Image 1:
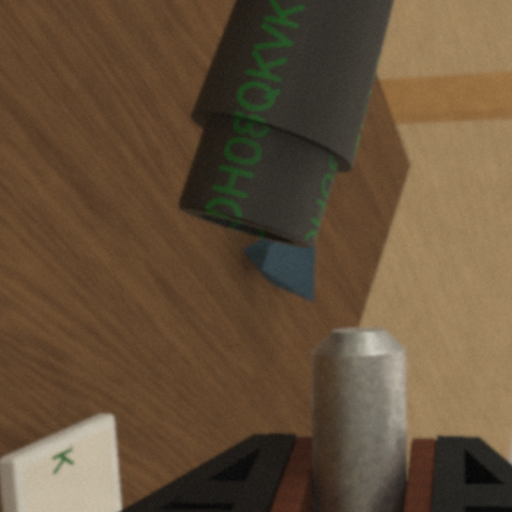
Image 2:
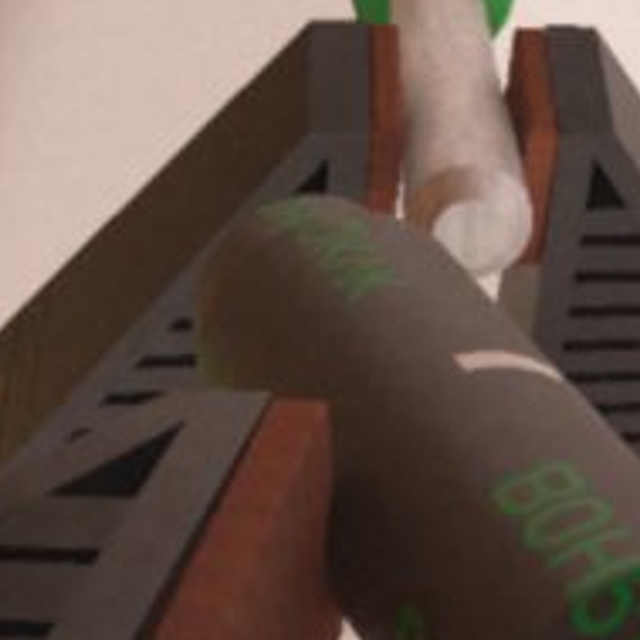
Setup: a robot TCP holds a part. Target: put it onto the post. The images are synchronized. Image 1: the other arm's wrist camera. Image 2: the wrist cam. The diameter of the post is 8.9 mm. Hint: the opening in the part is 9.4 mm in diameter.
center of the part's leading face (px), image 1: (246, 229)
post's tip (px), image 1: (358, 329)
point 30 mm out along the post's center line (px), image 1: (355, 19)
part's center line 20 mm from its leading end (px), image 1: (306, 40)
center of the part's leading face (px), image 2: (302, 296)
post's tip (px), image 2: (469, 234)
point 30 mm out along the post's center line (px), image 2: (505, 478)
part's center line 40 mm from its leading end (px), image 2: (550, 608)
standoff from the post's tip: 9.8 mm
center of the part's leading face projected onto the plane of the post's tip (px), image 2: (307, 229)
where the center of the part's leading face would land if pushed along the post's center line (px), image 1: (247, 331)

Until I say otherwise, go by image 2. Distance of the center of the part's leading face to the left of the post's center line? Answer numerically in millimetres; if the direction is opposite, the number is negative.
10.7

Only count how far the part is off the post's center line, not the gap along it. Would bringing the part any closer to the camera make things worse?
Yes

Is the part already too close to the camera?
Yes

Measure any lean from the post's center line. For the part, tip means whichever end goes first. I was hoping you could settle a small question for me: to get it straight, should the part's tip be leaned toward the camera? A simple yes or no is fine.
Yes

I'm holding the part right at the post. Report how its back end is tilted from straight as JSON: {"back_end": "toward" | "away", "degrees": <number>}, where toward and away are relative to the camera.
{"back_end": "toward", "degrees": 6.1}

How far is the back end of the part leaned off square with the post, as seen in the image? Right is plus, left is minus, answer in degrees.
16.2°

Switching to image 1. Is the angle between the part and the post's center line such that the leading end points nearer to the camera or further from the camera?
nearer

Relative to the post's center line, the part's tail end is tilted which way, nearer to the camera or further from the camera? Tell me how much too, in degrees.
further, 3.8°
